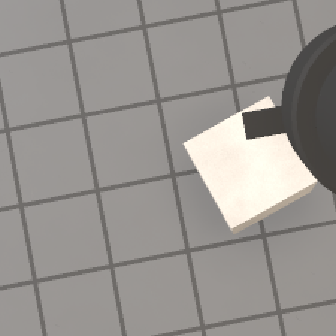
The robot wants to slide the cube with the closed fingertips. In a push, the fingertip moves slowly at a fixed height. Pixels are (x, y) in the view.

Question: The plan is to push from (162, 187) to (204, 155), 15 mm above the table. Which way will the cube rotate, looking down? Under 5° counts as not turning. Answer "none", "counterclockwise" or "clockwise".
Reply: clockwise
